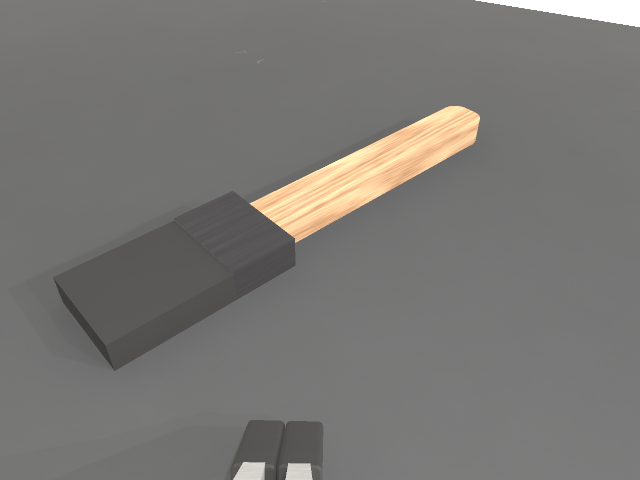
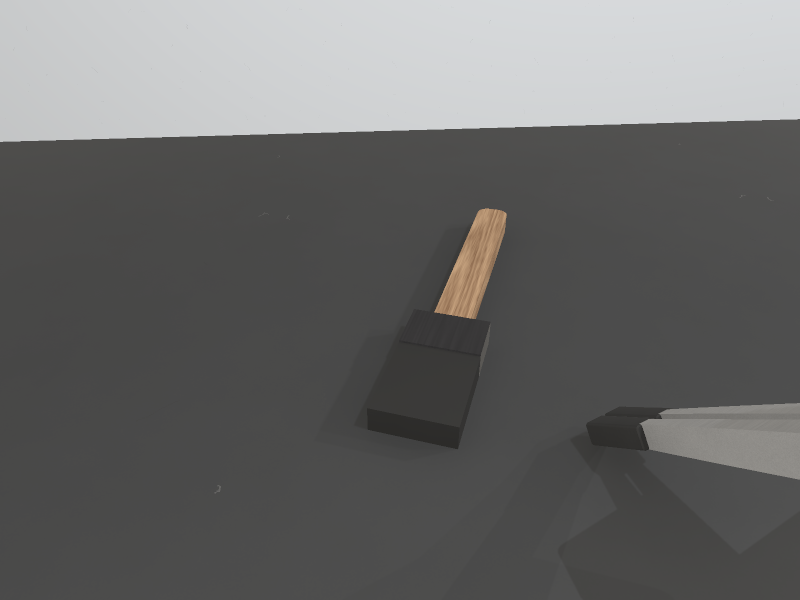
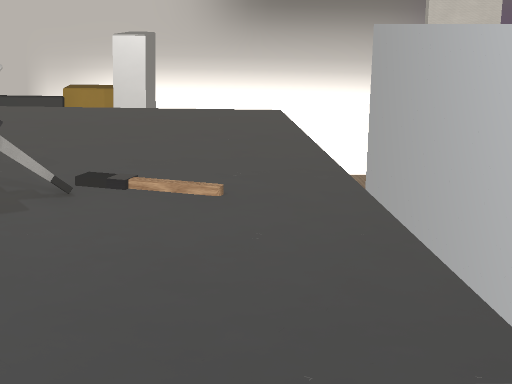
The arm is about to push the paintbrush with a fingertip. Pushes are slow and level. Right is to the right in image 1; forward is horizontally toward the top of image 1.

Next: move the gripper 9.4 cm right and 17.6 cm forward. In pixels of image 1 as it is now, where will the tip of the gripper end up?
[492, 111]

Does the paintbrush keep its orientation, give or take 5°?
Yes
